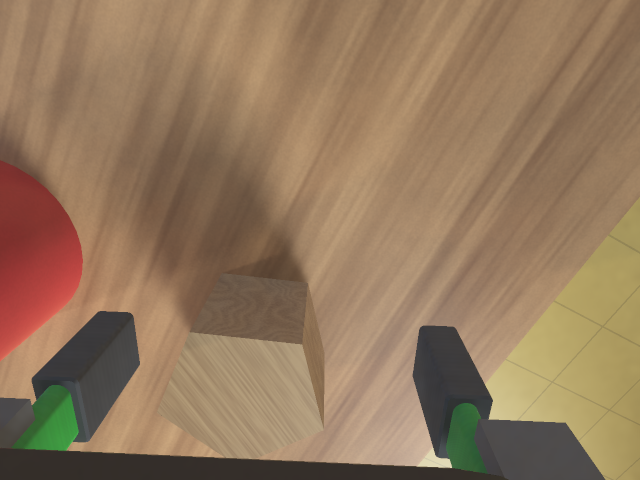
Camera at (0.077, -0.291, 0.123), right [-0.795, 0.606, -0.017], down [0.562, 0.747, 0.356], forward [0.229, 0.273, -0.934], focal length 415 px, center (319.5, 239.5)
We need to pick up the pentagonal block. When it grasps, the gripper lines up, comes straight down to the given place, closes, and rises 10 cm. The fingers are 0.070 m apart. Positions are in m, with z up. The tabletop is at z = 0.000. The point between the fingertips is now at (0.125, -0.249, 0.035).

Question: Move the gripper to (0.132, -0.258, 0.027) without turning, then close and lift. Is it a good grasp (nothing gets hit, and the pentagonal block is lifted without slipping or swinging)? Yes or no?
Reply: Yes

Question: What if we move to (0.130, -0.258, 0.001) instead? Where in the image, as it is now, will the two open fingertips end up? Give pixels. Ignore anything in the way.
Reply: (151, 270) and (367, 280)

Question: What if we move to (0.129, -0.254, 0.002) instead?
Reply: (162, 278) and (377, 288)

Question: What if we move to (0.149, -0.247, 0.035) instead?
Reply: (83, 392) and (345, 403)

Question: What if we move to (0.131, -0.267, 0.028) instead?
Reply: (83, 288) and (353, 300)

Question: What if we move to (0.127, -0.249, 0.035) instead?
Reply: (132, 343) and (408, 355)

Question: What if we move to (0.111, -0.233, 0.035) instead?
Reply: (223, 356) and (497, 368)
